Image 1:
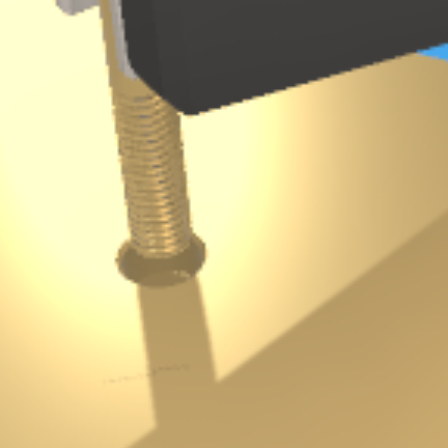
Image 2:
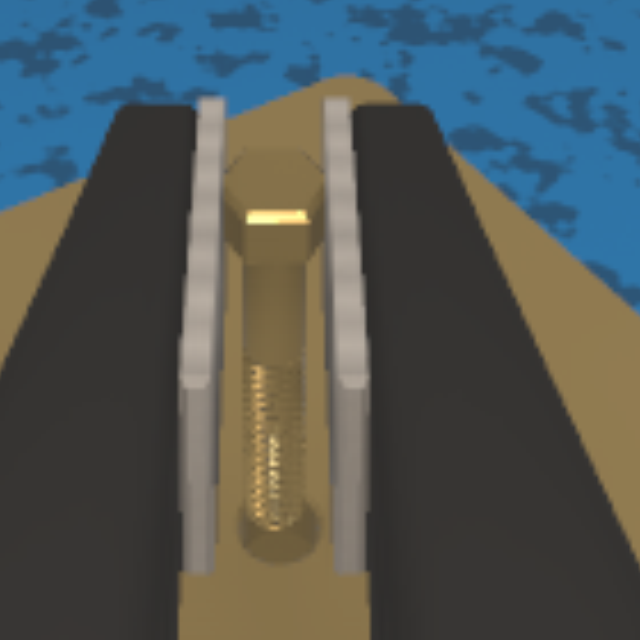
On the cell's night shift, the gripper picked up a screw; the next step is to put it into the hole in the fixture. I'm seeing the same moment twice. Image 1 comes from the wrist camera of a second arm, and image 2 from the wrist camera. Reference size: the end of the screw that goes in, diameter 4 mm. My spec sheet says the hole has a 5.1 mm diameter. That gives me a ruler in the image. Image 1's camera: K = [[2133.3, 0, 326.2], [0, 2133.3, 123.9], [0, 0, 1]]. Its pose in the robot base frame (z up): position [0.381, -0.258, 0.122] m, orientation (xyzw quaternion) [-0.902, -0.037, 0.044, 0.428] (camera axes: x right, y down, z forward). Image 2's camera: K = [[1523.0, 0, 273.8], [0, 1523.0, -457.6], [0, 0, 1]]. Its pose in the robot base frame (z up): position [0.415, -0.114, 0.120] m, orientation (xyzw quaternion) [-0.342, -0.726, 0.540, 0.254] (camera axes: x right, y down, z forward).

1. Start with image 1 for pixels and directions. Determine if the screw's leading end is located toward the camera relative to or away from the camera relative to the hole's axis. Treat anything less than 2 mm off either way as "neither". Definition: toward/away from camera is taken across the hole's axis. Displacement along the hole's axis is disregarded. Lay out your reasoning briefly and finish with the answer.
Image 1: bottom at (161, 239), hole at (161, 256)
Image 2: bottom at (274, 502), hole at (279, 523)
Let g be the gap along the axis, d the offset away from image 1's camera, and s the offset to the right in image 1
s ≈ 0.1 mm
In image 1 it looks 1.0 mm out along the axis: 0.74 g + 0.67 d = 1.0
In image 2 it looks 1.1 mm out along the axis: 0.65 g - 0.32 d - 0.69 s = 1.1
Solving: g = 1.6 mm, d = -0.3 mm
=> neither
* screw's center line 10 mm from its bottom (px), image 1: (146, 113)
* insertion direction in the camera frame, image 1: [0.05, 0.77, 0.63]
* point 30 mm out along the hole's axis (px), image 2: (280, 128)
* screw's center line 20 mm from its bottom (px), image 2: (274, 246)
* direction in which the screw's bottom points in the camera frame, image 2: [0.00, 0.96, 0.30]
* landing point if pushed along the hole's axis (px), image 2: (274, 523)
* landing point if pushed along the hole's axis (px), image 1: (164, 259)
